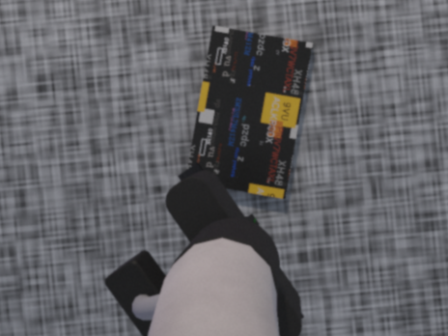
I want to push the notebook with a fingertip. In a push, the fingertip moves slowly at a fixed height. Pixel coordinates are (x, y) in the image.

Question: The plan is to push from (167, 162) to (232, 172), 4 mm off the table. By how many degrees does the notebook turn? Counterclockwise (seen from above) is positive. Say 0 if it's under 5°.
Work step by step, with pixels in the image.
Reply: In the image, it goes mostly right.
The center of mass is at (249, 112).
The push's line passes below the center of mass.
Pushing right, below the center of mass, turns it counterclockwise.
Answer: 24
